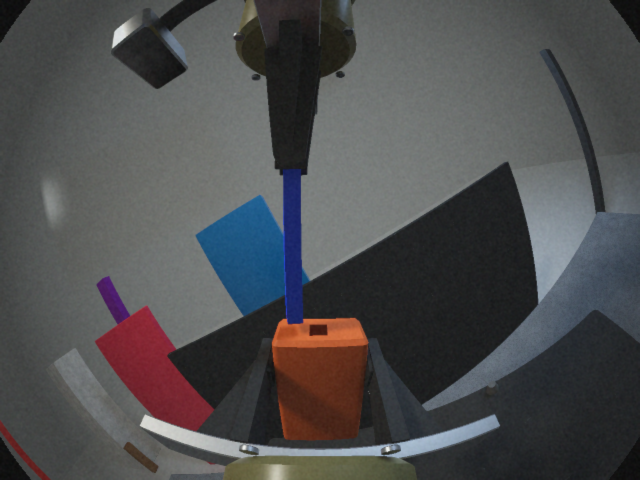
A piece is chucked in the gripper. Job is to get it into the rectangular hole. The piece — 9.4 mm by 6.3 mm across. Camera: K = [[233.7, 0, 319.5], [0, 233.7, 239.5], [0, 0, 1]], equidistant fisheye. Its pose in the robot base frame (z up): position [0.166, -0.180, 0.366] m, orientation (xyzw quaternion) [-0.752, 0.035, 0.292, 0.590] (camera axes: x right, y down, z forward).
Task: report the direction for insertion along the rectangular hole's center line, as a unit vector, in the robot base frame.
[-0.42, -0.22, -0.88]
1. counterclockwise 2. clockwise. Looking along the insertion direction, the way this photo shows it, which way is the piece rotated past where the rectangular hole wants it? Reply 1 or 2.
1
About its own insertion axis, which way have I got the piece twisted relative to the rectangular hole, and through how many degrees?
Counterclockwise, through 10 degrees.
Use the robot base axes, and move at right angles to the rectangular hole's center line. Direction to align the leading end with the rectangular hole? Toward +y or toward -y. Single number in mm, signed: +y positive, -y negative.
3
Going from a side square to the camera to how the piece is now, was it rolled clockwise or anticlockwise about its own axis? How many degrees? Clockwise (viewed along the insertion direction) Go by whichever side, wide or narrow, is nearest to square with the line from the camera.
anticlockwise, 4°
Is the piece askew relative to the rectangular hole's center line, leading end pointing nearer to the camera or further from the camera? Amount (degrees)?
0°
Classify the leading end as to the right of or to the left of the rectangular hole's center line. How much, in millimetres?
left, 10 mm
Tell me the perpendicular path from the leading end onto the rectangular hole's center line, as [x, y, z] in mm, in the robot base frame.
[8.4, 2.7, -4.7]
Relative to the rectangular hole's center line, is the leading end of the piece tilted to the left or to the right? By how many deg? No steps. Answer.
0°
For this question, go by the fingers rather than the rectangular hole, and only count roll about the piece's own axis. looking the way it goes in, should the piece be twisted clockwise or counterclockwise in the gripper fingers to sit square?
clockwise
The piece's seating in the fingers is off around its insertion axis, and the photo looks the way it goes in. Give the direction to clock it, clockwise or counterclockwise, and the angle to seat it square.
clockwise, 10°
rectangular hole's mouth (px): (318, 329)
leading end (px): (294, 319)
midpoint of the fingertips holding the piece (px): (292, 172)
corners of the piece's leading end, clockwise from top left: (287, 316), (299, 315), (302, 323), (288, 324)
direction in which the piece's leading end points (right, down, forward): [0.01, 1.00, 0.08]
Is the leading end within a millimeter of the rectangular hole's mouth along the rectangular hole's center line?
no
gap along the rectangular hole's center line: 5 mm
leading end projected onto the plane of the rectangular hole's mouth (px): (294, 329)
